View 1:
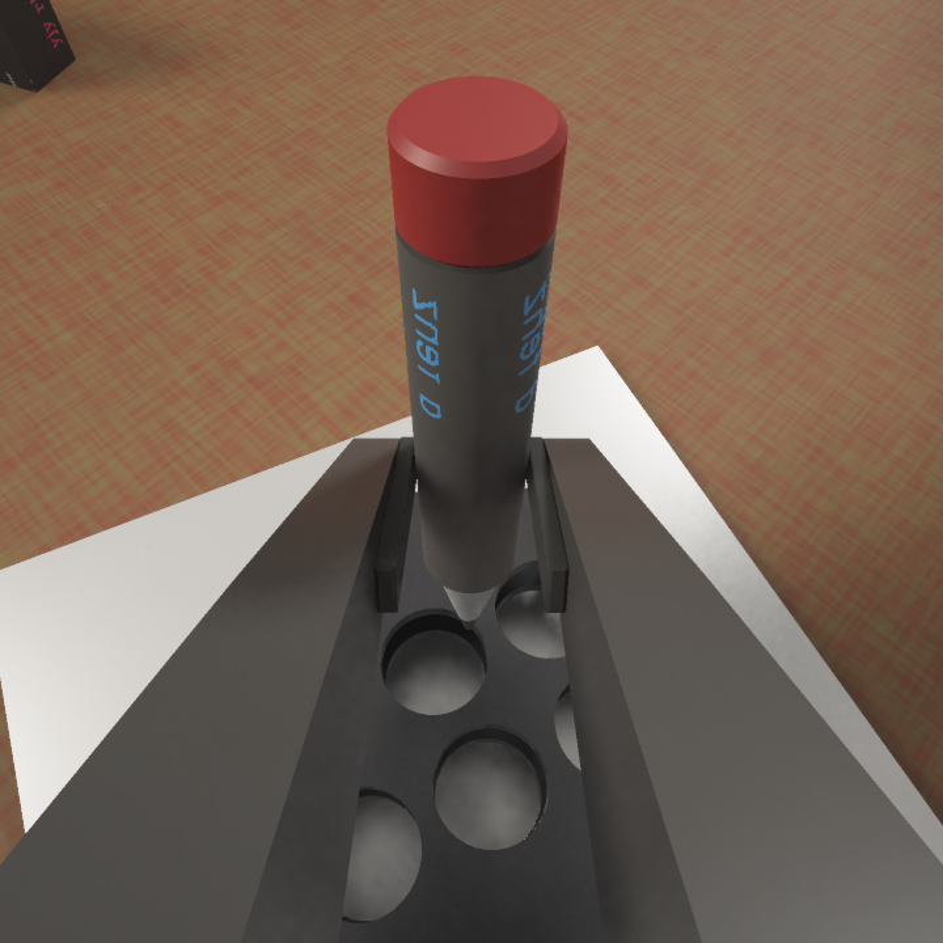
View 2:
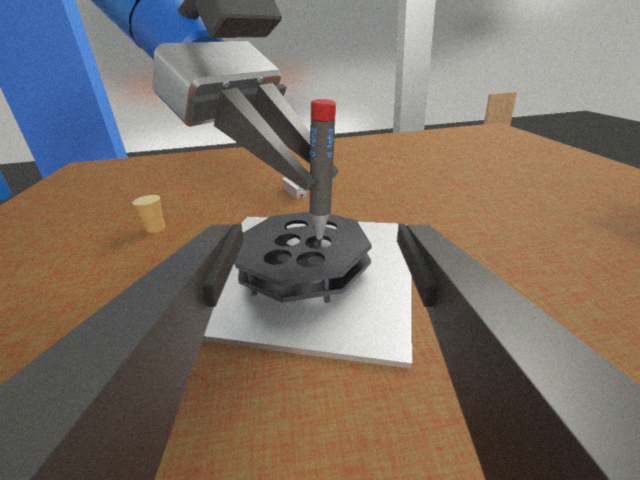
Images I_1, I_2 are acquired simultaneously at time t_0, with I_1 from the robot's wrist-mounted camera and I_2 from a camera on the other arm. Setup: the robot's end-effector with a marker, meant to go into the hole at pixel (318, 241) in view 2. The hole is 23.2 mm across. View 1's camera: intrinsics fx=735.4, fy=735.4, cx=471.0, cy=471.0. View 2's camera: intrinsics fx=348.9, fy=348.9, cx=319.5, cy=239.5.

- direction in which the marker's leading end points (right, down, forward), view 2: [-0.03, 0.84, 0.54]
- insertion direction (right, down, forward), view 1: [-0.02, 0.50, 0.86]
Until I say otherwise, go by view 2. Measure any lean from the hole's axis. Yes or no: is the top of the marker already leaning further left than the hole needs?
no
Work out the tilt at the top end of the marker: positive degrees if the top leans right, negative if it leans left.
+4.7°
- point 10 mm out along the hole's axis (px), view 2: [317, 231]
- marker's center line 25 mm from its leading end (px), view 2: [319, 219]
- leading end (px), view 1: [468, 626]
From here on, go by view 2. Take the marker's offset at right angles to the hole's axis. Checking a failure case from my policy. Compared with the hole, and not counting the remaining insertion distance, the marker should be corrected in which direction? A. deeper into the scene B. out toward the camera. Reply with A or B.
A
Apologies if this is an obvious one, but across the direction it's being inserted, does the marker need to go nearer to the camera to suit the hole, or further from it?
further
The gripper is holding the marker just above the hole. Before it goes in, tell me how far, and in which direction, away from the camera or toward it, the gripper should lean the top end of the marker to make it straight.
3.2 degrees, away from the camera
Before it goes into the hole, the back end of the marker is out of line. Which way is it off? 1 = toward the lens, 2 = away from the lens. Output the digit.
1
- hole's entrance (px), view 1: [434, 659]
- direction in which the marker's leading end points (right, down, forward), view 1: [-0.01, 0.58, 0.81]
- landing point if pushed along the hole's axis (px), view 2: [319, 247]
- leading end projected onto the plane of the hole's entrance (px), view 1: [468, 628]
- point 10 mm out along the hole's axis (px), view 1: [432, 645]
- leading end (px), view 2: [319, 246]
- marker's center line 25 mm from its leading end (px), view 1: [469, 571]
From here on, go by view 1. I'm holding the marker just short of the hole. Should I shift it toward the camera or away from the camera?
I should shift it toward the camera.
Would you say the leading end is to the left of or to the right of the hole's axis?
right
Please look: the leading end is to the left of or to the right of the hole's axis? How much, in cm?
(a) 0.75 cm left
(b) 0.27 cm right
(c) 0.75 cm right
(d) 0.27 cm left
c
